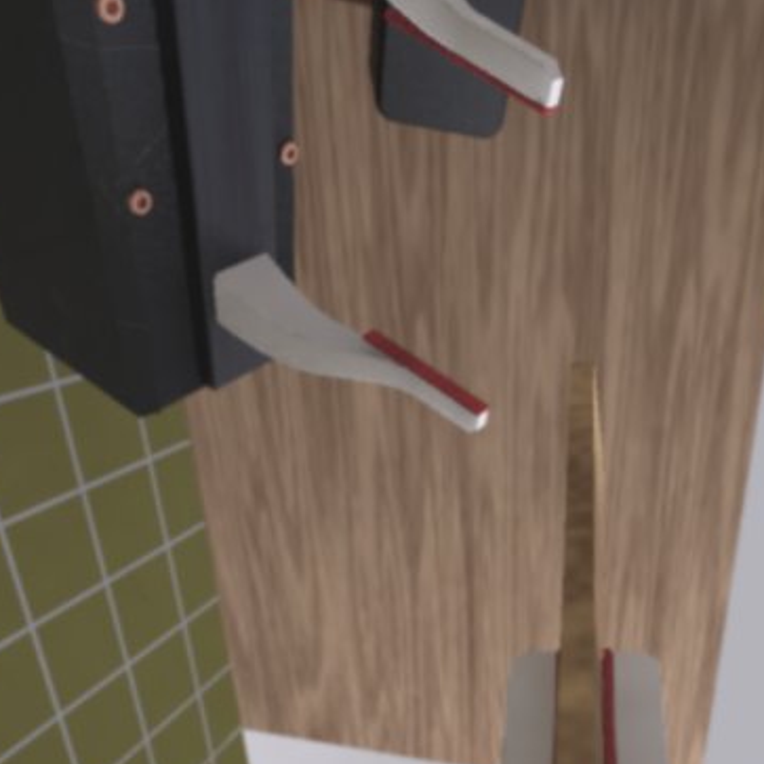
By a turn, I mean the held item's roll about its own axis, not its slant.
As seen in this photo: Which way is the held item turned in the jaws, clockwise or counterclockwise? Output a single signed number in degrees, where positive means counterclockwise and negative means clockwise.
+6
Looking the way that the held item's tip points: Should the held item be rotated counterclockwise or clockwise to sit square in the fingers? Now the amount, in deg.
clockwise, 6°
